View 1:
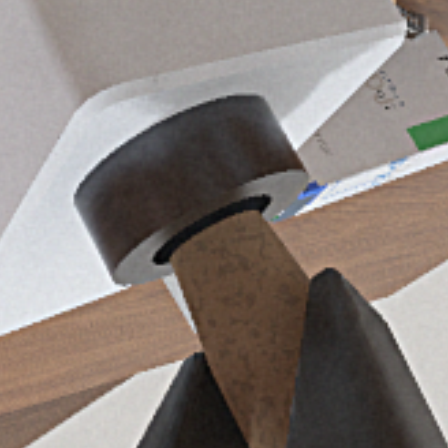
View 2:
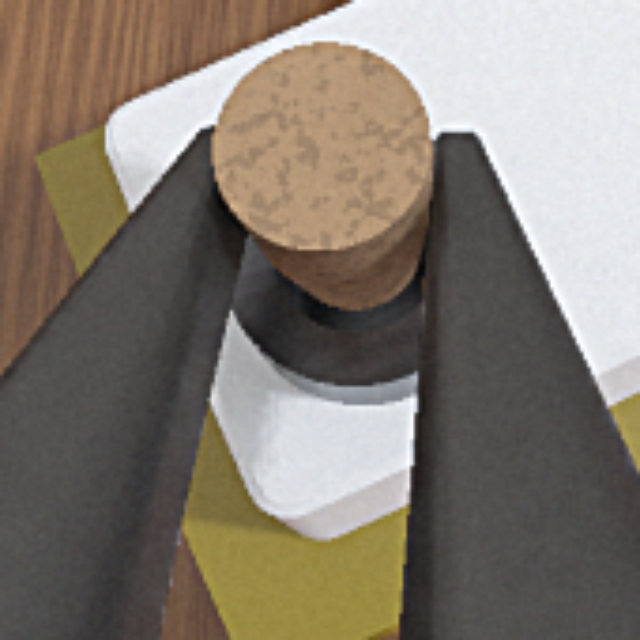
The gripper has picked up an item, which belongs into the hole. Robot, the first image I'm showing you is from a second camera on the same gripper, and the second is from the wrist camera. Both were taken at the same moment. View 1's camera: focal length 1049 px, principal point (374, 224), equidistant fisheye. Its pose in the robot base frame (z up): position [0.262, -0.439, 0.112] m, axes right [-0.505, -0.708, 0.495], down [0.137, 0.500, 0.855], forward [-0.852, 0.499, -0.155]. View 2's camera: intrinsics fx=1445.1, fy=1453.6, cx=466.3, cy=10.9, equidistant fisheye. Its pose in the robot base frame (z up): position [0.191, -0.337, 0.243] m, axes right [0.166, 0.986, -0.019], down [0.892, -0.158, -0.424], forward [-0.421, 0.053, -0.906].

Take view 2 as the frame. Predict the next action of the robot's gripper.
It's lined up and straight, so slide it straight in.
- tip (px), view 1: (215, 237)
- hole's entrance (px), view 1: (212, 230)
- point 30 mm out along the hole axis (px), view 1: (310, 408)
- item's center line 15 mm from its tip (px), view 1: (263, 325)
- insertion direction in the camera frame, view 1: [-0.49, -0.86, 0.16]
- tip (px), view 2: (355, 247)
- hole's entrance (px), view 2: (356, 249)
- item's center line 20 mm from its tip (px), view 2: (338, 195)
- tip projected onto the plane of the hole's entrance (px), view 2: (356, 250)
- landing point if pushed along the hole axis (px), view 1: (211, 230)
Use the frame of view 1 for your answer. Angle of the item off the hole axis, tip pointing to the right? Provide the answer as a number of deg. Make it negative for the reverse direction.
0
